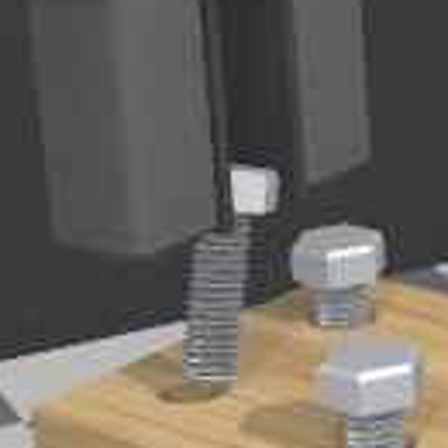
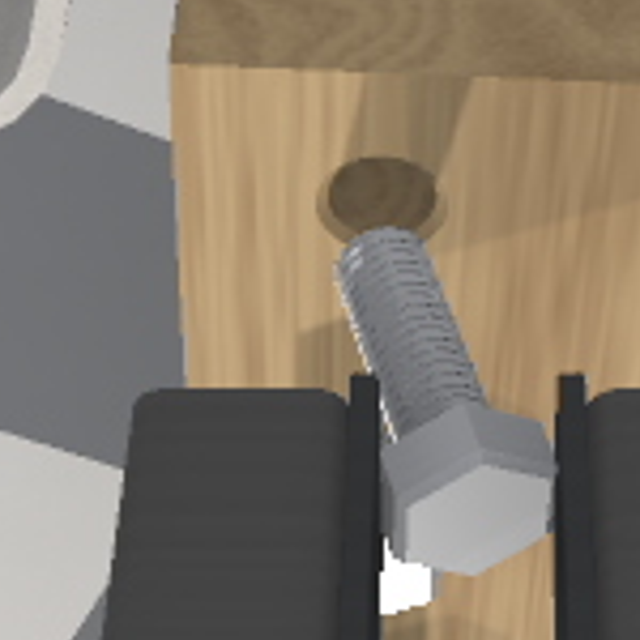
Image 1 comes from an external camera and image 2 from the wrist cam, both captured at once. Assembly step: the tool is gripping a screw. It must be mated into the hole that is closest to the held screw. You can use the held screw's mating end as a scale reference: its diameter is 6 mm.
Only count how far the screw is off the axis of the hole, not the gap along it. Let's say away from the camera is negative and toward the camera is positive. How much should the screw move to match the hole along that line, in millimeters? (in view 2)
+2.8 mm
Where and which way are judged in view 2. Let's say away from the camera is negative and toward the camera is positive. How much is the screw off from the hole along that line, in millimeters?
-2.8 mm
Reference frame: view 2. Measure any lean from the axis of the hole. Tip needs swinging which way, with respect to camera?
Toward the camera.
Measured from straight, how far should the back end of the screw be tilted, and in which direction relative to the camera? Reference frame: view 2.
2°, away from the camera
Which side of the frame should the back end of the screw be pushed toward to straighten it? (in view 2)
Left
